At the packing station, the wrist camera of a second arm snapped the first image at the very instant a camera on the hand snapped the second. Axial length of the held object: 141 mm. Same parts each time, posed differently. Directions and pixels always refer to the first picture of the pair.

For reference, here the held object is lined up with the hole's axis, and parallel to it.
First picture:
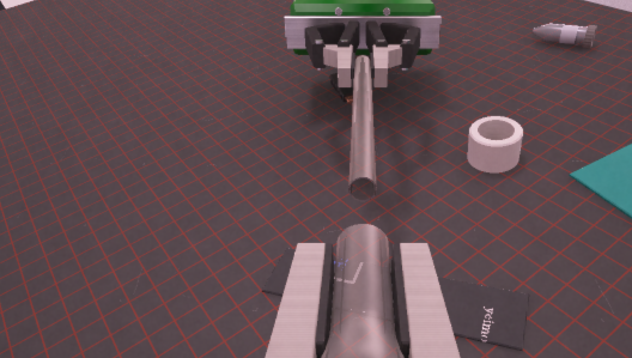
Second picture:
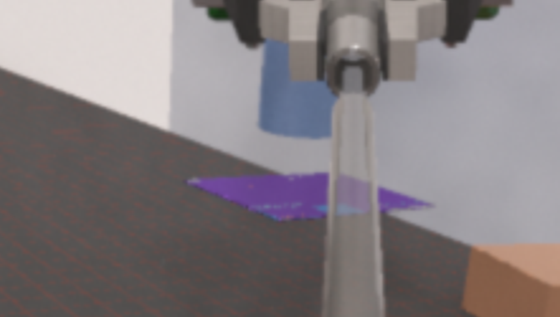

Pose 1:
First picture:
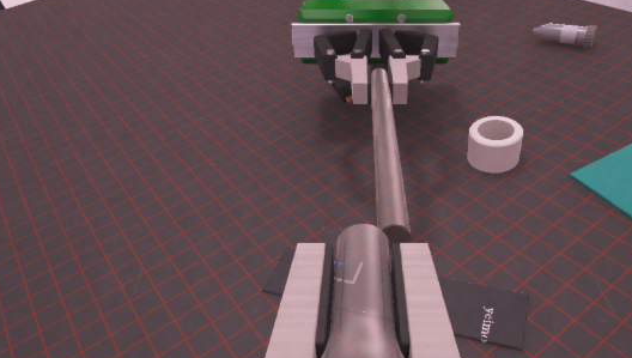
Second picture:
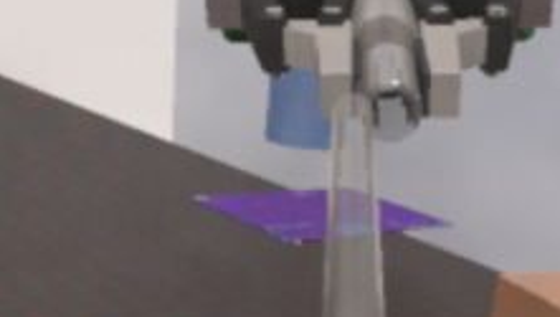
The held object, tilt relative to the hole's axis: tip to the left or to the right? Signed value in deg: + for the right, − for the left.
0
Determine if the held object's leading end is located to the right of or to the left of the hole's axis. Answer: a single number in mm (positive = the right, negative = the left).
8.5
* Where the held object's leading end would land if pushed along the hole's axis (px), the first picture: [394, 242]

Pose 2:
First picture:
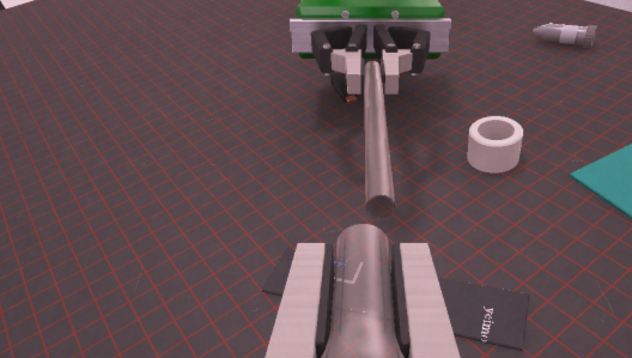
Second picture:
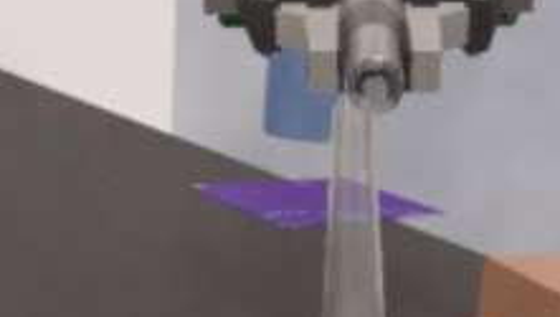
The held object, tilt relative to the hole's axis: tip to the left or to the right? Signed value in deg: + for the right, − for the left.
0
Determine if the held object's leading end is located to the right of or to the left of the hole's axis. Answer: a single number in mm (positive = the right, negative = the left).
5.3
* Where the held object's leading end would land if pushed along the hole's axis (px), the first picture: [382, 244]

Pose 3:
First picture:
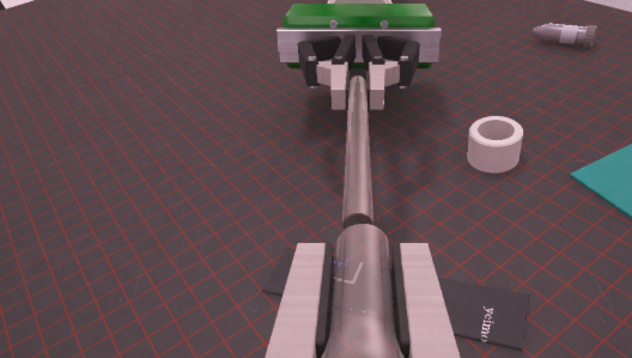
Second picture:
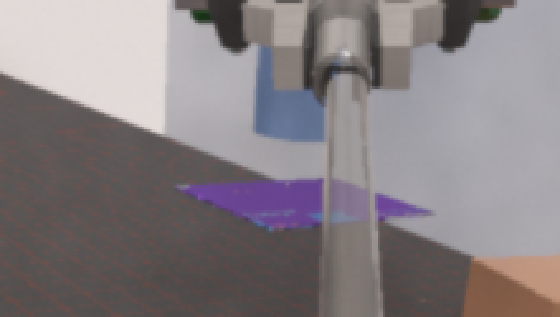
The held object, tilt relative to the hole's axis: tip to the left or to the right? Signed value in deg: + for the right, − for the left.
0
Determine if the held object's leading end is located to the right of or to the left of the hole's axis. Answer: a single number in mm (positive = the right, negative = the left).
-1.3
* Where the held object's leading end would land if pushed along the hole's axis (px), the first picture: [357, 243]

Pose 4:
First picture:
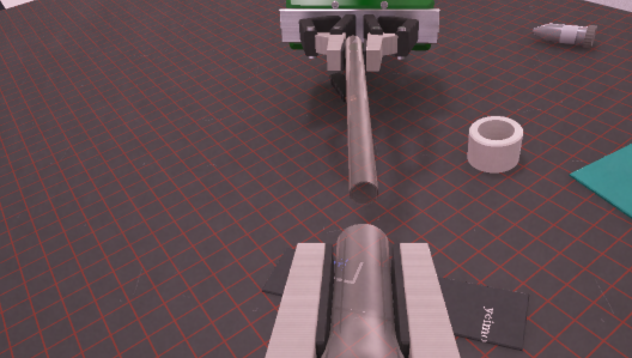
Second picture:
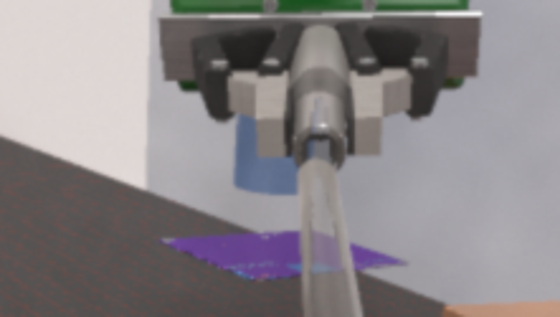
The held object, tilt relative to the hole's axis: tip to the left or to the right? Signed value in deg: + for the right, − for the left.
2
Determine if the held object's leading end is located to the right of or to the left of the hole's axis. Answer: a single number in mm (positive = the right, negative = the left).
0.4
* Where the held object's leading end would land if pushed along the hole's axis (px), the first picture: [364, 239]

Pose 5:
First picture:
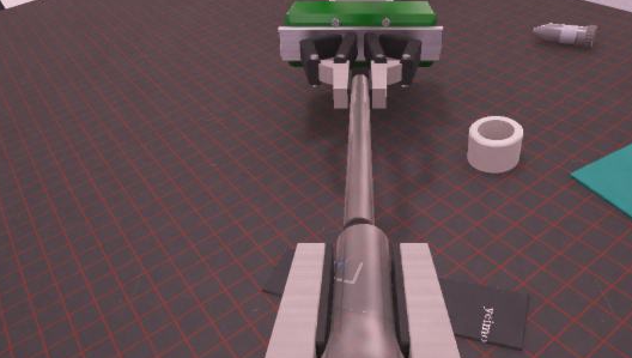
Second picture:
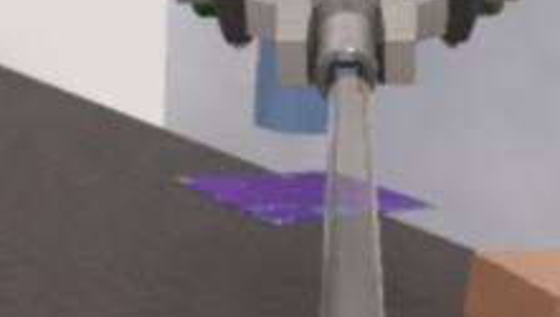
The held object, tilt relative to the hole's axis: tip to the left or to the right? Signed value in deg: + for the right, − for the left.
0
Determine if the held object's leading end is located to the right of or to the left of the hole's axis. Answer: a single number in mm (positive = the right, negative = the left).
-1.0
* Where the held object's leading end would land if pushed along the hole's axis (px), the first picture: [358, 248]
